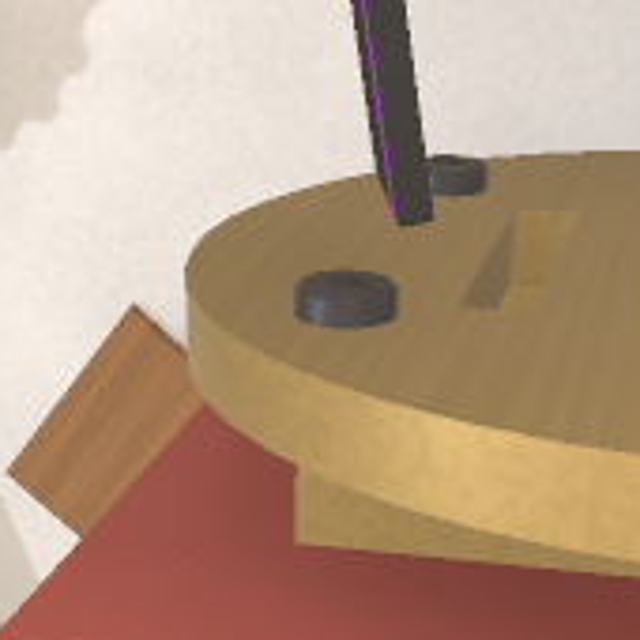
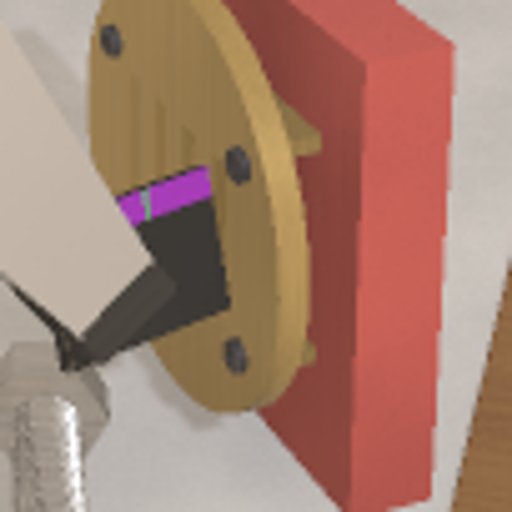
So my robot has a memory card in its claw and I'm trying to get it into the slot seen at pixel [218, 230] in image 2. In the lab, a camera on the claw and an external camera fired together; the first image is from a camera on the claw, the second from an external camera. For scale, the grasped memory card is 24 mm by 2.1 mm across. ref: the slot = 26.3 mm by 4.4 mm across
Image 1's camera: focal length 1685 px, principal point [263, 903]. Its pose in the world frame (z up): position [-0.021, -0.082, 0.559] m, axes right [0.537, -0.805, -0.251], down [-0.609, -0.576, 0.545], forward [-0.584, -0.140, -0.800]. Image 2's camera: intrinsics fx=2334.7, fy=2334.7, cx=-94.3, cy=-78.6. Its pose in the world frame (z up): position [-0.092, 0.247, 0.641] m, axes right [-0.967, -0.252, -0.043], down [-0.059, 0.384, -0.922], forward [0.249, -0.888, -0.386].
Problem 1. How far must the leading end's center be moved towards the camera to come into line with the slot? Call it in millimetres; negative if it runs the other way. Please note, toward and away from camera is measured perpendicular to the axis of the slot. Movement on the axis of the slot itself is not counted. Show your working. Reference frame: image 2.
Image 2: leading end at [216, 236], slot at [218, 230]
Image 1: leading end at [402, 195], slot at [523, 255]
Let g be the gap along the axis, d the offset away from image 2's camera, and s the offset downward in image 2
s ≈ 0.9 mm
In image 2 it looks 0.6 mm out along the axis: 0.92 g + 0.38 d = 0.6
In image 1 it looks -7.8 mm across the axis (right is positive): 0.89 d - 0.46 s = -7.8
Solving: g = 4.1 mm, d = -8.3 mm
Answer: -8.3

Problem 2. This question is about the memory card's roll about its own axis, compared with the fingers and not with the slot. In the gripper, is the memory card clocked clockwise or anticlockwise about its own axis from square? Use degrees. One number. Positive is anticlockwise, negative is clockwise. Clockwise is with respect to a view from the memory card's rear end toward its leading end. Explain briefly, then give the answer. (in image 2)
Across its leading end, its midline runs from [204, 165] to [228, 306]
Square in the fingers, that would run from [203, 164] to [228, 306]
So it's rolled about 0°
Answer: 0

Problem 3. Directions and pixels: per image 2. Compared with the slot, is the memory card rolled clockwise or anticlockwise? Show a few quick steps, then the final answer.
Across its leading end, its midline runs from [204, 165] to [228, 306]
Matched to the slot, that would run from [215, 170] to [217, 300]
So it's rolled about 15° anticlockwise
Answer: Anticlockwise

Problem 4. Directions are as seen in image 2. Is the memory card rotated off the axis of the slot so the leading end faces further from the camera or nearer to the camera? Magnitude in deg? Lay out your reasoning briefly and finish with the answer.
If it were straight, the memory card would be seen about 67° from end-on
It's seen about 59° from end-on
Its rear end leans 67 - 59 = 8° nearer to the camera, so its leading end points further from the camera
Answer: Further, 8 deg

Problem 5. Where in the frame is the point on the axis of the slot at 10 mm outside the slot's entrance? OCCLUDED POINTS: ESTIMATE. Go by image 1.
[537, 85]

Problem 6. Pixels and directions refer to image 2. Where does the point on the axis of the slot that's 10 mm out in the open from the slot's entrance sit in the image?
[162, 242]

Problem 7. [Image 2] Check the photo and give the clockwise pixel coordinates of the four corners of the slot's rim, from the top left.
[213, 153], [225, 165], [223, 305], [212, 292]

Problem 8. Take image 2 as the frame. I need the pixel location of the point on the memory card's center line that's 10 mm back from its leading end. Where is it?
[165, 255]

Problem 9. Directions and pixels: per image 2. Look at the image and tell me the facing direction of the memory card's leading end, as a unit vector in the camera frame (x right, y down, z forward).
[0.86, -0.25, 0.45]

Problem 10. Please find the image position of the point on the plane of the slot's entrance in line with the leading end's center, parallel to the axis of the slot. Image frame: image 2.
[239, 231]

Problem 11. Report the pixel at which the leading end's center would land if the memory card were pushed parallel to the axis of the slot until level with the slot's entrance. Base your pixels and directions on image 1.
[399, 262]
